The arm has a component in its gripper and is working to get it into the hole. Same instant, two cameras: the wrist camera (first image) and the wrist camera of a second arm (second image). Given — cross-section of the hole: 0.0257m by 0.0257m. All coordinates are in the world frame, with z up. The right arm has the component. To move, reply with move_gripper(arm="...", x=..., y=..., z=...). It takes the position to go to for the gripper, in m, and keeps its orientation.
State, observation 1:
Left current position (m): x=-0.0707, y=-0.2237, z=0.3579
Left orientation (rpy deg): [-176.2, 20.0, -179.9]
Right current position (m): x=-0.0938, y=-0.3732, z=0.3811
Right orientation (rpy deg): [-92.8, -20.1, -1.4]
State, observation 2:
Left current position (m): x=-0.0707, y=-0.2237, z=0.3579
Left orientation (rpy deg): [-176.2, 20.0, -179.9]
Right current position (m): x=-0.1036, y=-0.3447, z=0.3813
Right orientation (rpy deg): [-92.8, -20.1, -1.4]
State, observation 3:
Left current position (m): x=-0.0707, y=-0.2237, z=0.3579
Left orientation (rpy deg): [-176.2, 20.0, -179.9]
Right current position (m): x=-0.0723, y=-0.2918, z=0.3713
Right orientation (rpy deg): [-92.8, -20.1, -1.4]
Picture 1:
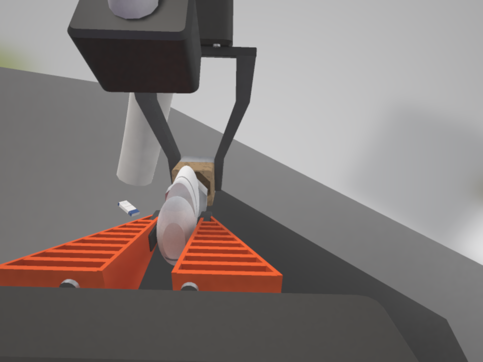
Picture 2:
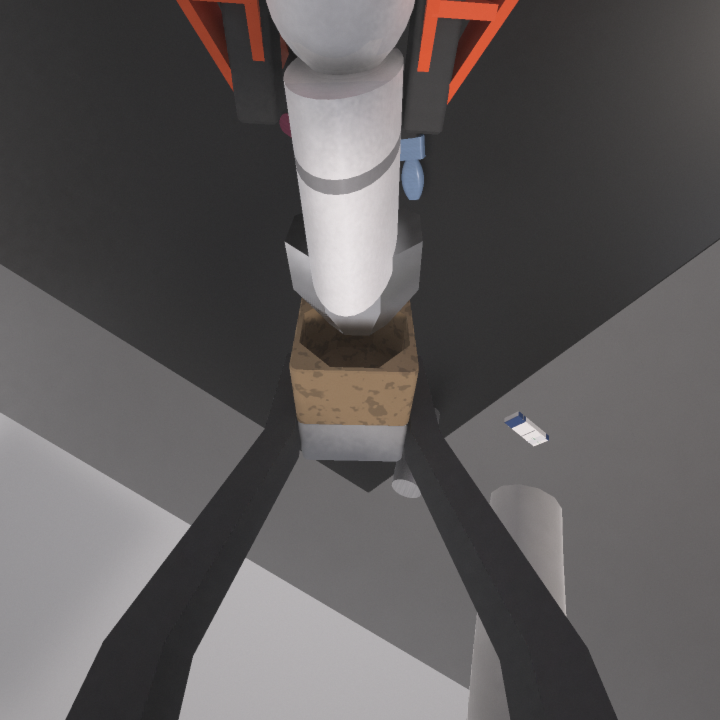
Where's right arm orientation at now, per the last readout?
[-92.8, -20.1, -1.4]
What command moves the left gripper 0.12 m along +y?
move_gripper(arm="left", x=-0.0707, y=-0.1037, z=0.3579)
